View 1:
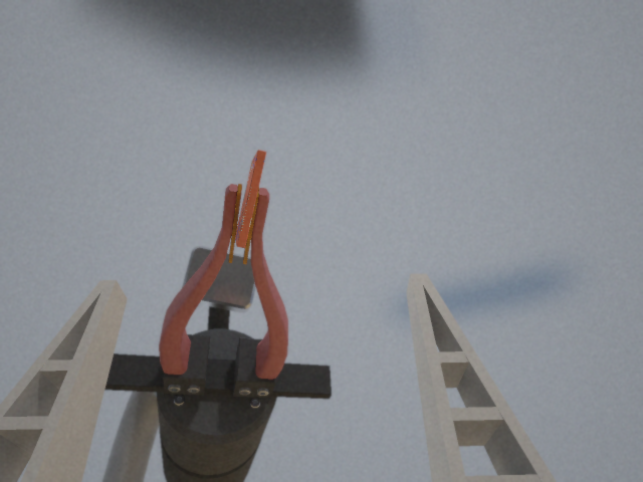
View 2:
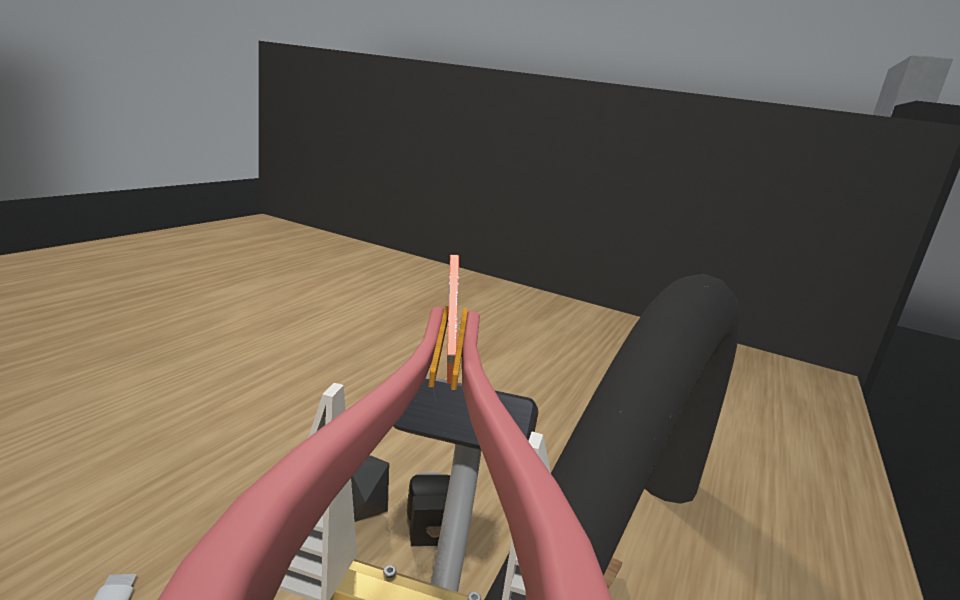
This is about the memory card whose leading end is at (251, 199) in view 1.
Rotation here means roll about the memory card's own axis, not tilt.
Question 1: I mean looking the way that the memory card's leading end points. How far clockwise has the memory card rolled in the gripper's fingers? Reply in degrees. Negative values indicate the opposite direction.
-6
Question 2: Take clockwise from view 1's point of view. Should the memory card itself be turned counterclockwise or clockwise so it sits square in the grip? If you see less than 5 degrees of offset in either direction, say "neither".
counterclockwise
